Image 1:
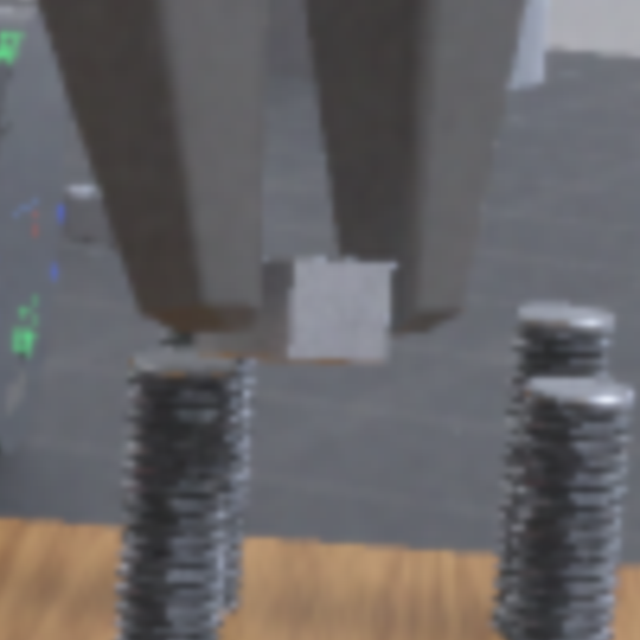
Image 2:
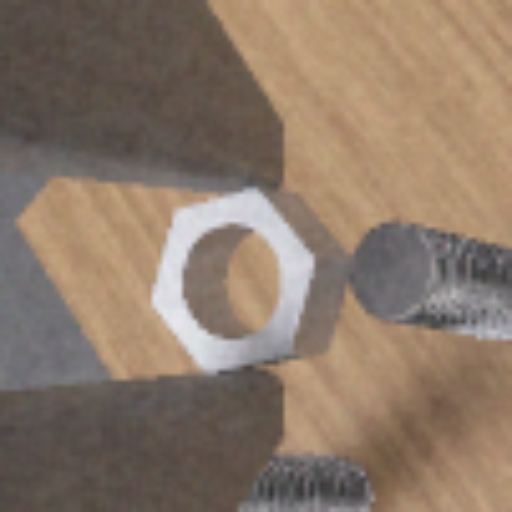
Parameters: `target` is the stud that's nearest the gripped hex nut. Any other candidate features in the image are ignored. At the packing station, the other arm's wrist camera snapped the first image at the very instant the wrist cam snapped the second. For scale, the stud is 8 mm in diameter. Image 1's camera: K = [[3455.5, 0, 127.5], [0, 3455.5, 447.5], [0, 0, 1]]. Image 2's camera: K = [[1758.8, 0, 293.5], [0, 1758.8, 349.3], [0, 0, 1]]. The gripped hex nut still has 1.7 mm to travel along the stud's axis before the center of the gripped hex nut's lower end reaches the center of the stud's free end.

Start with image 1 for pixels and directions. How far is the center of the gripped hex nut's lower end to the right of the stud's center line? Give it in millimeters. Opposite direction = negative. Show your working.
Leading end at [292, 358], stud at [183, 359]
Gap along the axis ≈ 1.7 mm
Pushed straight on, it lands at [290, 382]
Its miss has a component of 108.2 px to the right
Scale that way ≈ 14.43 px/mm
Offset = 108.2 / 14.43 = 7.5 mm
=> +7.5

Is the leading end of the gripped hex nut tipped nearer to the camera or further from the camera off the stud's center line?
nearer

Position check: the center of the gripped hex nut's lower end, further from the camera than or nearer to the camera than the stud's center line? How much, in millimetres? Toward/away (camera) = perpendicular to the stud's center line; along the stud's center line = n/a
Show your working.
Image 1: leading end at [292, 358], stud at [183, 359]
Image 2: leading end at [274, 282], stud at [390, 270]
Let g be the gap along the axis, d the offset away from image 1's camera, and s the offset to the right in image 1
s ≈ 7.5 mm
In image 1 it looks 0.5 mm out along the axis: 0.98 g + 0.19 d = 0.5
In image 2 it looks 8.8 mm out along the axis: 0.53 g - 0.7 d + 0.48 s = 8.8
Solving: g = 1.7 mm, d = -6.1 mm
=> nearer, 6.1 mm
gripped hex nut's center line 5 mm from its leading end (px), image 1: [296, 285]
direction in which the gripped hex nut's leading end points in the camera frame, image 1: [-0.05, 1.00, 0.07]
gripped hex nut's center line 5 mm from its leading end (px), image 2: [243, 281]
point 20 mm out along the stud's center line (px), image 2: [235, 238]
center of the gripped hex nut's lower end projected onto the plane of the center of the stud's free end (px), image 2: [287, 284]

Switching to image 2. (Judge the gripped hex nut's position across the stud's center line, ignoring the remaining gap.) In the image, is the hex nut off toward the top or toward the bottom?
Bottom

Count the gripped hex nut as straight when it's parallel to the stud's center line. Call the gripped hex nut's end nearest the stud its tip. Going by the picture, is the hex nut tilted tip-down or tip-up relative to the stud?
tip-up

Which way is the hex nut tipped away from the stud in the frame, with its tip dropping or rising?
rising
